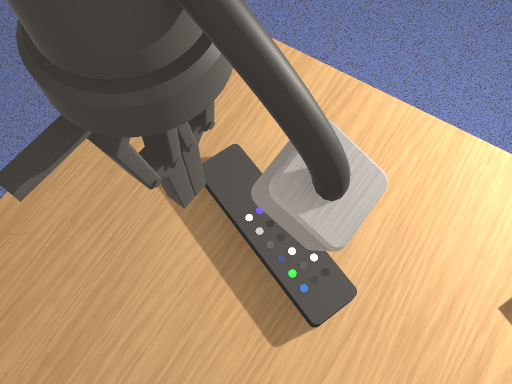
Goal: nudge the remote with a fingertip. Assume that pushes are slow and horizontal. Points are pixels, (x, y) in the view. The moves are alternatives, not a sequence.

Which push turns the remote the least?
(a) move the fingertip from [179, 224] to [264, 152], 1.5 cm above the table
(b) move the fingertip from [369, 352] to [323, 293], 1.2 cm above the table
(b)

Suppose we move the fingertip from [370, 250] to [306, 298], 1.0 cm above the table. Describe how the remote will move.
It slides, and turns clockwise by about 25° (seen from above).

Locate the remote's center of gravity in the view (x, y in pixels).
[272, 230]

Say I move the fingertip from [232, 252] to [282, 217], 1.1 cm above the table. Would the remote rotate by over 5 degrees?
Yes

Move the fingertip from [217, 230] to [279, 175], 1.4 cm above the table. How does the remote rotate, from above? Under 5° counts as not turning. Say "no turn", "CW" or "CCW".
CW

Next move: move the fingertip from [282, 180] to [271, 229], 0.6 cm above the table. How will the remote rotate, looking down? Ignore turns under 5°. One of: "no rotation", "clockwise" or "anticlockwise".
anticlockwise

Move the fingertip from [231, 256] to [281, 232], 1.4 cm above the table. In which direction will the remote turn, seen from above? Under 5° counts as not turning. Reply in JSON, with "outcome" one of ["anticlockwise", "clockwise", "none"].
{"outcome": "anticlockwise"}

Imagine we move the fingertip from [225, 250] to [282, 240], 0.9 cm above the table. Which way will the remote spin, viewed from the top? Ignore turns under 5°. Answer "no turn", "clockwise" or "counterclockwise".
counterclockwise

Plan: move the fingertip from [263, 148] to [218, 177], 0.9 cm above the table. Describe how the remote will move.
It slides, and turns counterclockwise by about 20° (seen from above).

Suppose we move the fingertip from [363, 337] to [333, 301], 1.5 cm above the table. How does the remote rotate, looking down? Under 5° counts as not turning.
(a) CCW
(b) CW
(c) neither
c
